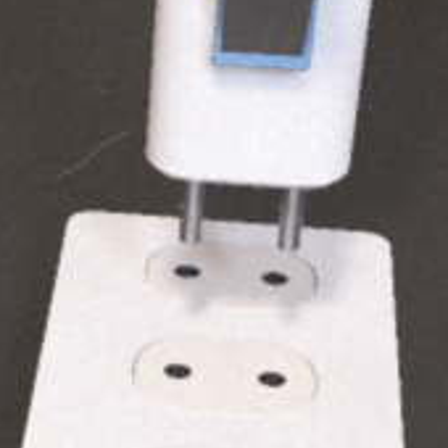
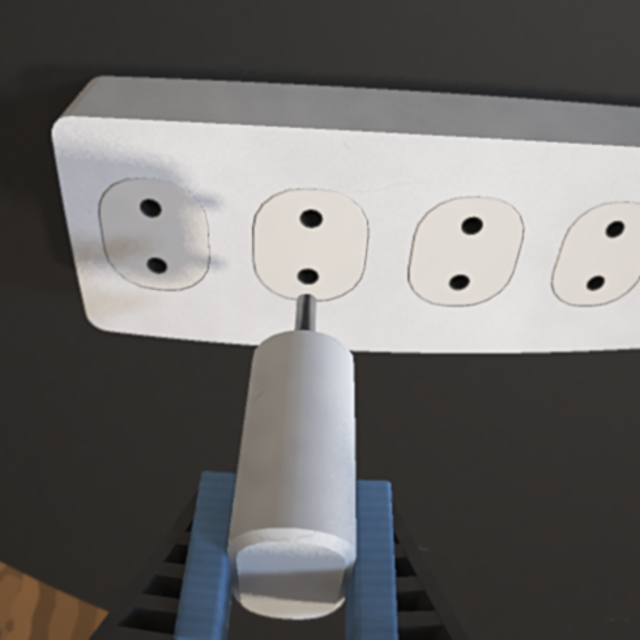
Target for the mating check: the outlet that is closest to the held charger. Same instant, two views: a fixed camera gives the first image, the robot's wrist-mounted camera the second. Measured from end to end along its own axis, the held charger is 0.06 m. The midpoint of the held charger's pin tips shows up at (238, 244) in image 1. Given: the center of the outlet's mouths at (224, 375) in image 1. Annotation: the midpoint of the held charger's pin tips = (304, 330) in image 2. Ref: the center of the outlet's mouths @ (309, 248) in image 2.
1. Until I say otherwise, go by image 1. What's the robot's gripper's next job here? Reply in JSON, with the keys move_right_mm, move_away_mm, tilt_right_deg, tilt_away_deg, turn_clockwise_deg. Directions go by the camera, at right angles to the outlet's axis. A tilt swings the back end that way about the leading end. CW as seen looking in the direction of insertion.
{"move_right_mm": 0.0, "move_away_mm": 0.0, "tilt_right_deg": 0, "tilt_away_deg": 0, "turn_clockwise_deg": 0}
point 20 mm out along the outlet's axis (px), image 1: (233, 289)
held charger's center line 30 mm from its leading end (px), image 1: (252, 103)
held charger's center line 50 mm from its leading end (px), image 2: (292, 532)
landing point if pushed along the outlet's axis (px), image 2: (309, 248)
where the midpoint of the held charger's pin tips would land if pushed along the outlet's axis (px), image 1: (224, 375)
